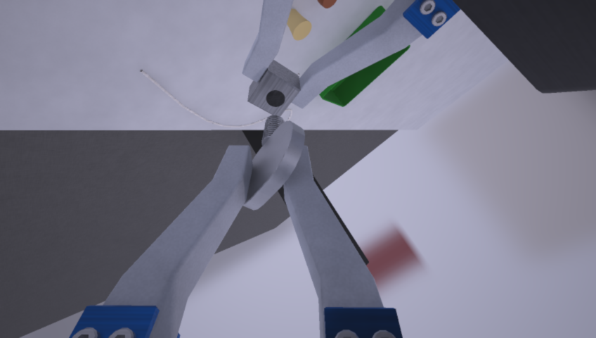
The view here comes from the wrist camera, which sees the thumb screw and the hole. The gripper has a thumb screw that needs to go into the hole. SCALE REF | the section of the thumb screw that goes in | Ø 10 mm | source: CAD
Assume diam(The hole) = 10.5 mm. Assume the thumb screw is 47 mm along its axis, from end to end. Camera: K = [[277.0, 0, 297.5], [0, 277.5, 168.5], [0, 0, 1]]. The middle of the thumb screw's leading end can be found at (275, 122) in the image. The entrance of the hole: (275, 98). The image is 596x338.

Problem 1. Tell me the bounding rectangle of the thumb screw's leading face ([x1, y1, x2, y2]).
[265, 114, 284, 130]

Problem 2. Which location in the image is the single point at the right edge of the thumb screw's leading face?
(284, 123)

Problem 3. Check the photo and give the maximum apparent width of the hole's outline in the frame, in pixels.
19 px

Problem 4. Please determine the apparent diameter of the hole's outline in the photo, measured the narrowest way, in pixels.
17 px

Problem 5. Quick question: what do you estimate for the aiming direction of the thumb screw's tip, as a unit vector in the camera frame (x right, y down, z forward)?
[0.02, -0.69, 0.72]

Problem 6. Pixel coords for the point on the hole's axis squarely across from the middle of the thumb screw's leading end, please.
(275, 119)

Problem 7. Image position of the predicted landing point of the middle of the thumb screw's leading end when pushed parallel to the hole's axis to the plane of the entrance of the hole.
(275, 101)

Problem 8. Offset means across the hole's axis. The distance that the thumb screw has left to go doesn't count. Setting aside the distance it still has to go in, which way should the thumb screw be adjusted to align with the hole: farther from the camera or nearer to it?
Nearer

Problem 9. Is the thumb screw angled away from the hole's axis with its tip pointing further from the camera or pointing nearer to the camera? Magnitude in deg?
further, 1°

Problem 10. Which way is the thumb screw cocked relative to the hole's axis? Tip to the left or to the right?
right

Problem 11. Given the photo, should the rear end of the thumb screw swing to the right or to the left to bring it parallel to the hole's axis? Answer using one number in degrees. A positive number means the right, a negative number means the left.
+4
